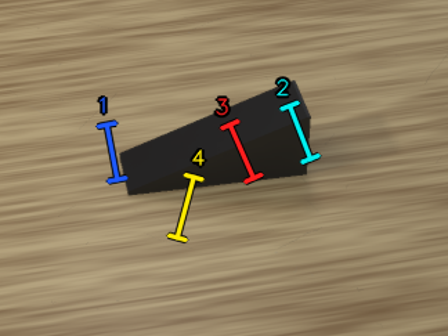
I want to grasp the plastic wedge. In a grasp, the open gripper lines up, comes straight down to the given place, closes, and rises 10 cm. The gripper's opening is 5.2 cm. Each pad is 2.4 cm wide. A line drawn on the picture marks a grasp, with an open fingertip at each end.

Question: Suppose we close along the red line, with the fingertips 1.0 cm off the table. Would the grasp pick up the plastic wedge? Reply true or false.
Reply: true
